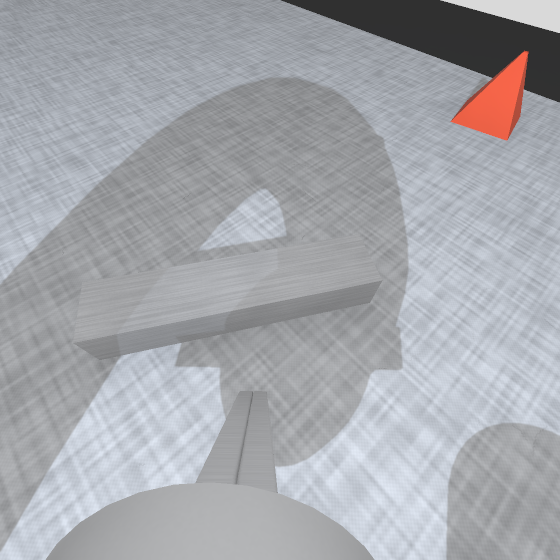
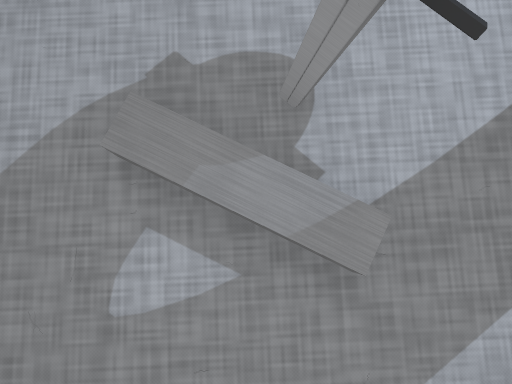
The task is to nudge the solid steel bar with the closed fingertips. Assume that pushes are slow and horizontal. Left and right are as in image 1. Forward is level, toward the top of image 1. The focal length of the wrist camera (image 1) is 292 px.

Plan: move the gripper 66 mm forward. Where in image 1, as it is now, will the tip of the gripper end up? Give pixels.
[258, 272]

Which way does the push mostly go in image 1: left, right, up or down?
up

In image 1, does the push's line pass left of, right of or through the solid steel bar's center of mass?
Right of it

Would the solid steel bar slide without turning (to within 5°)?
No

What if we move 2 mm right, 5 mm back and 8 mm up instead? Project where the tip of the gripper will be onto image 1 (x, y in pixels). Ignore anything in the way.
[255, 405]
